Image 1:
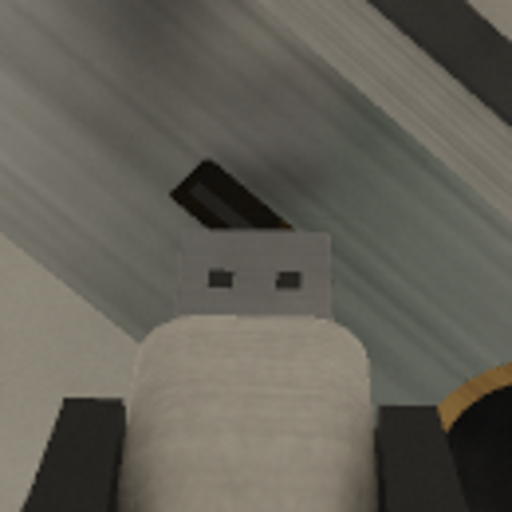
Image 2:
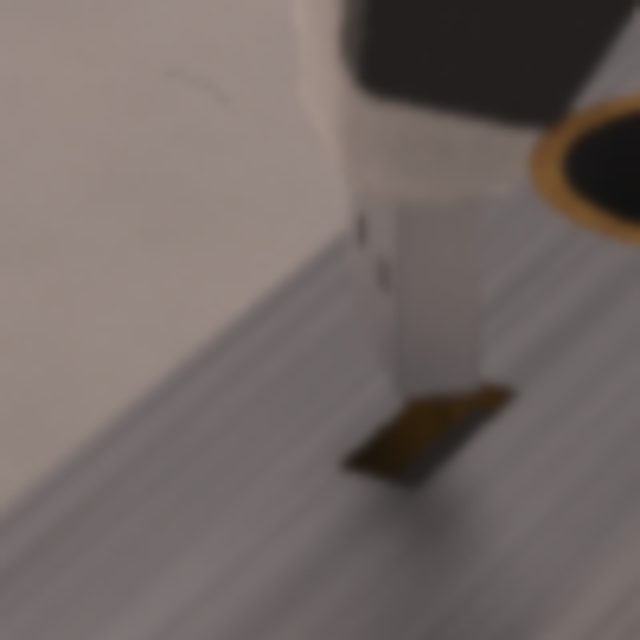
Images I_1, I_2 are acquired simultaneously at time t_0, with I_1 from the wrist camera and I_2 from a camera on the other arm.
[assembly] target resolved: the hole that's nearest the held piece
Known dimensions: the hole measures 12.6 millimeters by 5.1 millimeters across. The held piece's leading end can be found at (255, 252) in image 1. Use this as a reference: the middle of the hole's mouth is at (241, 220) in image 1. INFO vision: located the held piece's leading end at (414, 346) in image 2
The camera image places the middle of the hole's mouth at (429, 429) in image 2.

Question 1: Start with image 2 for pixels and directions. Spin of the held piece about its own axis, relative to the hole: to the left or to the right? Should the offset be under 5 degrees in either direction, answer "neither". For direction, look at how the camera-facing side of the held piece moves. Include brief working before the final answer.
Across its leading end, its midline runs from (373, 350) to (454, 342)
Matched to the hole, that would run from (378, 336) to (451, 355)
So it's rolled about 42° to the right
Answer: Right
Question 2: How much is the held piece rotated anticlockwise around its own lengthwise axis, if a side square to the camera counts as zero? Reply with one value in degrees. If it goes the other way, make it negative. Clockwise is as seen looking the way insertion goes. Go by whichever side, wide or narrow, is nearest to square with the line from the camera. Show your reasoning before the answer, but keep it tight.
Across its leading end, its midline runs from (373, 350) to (454, 342)
Square to the camera, that would run from (372, 345) to (455, 346)
So it's rolled about 13° anticlockwise
Answer: 13
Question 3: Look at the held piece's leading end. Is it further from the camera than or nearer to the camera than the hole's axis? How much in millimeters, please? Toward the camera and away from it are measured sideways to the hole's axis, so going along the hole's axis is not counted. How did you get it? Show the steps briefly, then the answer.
Image 2: leading end at (414, 346), hole at (429, 429)
Image 1: leading end at (255, 252), hole at (241, 220)
Let g be the gap along the axis, d the offset away from image 2's camera, and s the offset to the right in image 2
s ≈ -0.8 mm
In image 2 it looks 4.4 mm out along the axis: 0.88 g + 0.48 d = 4.4
In image 1 it looks 1.3 mm across the axis (right is positive): 0.98 d - 0.21 s = 1.3
Solving: g = 4.4 mm, d = 1.2 mm
Answer: Further, 1.2 mm
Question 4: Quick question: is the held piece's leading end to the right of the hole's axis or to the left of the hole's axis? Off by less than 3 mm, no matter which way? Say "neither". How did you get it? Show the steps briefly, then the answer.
Leading end at (414, 346), hole at (429, 429)
Gap along the axis ≈ 4.4 mm
Pushed straight in, it lands at (415, 418)
Its miss has a component of 14.2 px to the left
Scale that way ≈ 18.24 px/mm
Offset = 14.2 / 18.24 = 0.8 mm
Answer: neither
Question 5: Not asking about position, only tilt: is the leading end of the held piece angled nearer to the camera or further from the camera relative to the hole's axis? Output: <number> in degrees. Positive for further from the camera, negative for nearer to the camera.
0
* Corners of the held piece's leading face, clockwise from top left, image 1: (182, 226), (329, 229), (327, 277), (181, 274)
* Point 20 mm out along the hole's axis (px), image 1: (230, 418)
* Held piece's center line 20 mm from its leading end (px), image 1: (248, 469)
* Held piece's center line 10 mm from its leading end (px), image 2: (413, 171)
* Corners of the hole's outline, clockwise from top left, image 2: (333, 467), (442, 369), (523, 391), (415, 490)
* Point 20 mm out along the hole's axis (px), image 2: (426, 79)
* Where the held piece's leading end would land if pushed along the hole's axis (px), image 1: (256, 215)
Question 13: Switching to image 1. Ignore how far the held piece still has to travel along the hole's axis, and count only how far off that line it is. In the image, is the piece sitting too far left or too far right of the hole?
Right
